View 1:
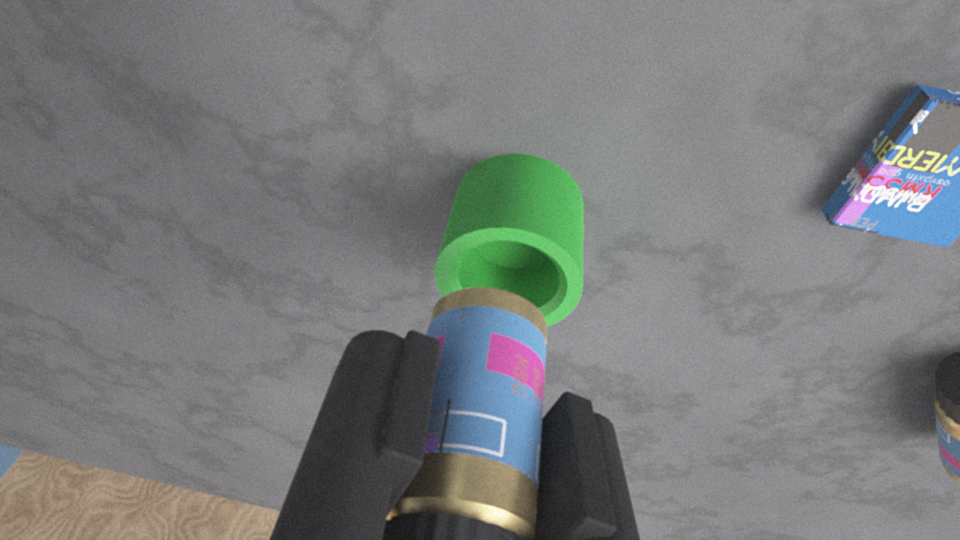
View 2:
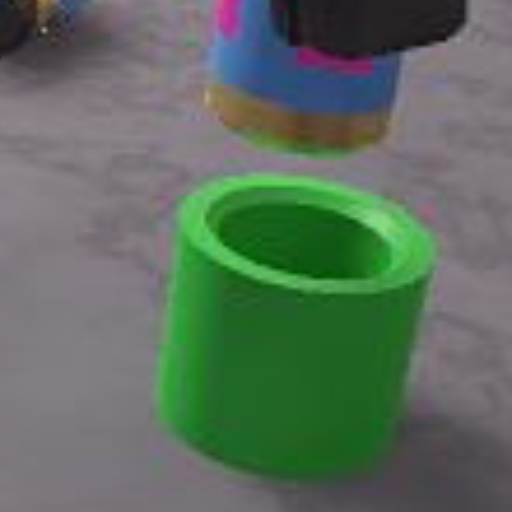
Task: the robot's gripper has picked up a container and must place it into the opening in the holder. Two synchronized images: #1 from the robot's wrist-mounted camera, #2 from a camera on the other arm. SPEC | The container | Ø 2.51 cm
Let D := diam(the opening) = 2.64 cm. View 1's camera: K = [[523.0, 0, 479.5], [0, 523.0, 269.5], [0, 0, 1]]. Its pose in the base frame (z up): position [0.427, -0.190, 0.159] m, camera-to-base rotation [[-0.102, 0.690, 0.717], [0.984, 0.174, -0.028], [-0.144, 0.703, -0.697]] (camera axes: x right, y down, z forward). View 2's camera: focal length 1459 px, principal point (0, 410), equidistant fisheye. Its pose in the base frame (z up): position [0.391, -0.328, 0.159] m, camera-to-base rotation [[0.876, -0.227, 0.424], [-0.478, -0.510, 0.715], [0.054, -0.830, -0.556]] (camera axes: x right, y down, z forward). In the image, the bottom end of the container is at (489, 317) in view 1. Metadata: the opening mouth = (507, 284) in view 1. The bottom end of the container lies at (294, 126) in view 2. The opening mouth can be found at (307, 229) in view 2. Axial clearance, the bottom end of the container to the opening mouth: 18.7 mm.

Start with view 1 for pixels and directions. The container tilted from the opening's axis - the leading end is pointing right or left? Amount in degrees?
1.0° left
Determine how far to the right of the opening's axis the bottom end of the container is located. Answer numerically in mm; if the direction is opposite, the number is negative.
-3
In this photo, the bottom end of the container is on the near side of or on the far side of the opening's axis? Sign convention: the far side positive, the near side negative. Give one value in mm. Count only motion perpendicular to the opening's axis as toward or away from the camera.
-9
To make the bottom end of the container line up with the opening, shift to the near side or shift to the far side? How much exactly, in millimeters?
9 mm to the far side
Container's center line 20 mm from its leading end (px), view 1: (477, 400)
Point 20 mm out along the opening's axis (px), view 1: (497, 347)
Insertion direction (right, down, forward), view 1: [0.14, -0.70, 0.70]
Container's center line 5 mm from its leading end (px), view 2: (300, 92)
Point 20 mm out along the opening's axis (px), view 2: (329, 103)
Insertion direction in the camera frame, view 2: [-0.05, 0.83, 0.56]
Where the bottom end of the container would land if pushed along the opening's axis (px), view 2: (274, 248)
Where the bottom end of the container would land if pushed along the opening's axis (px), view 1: (499, 258)
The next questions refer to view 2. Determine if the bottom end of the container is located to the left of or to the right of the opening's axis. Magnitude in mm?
4 mm left
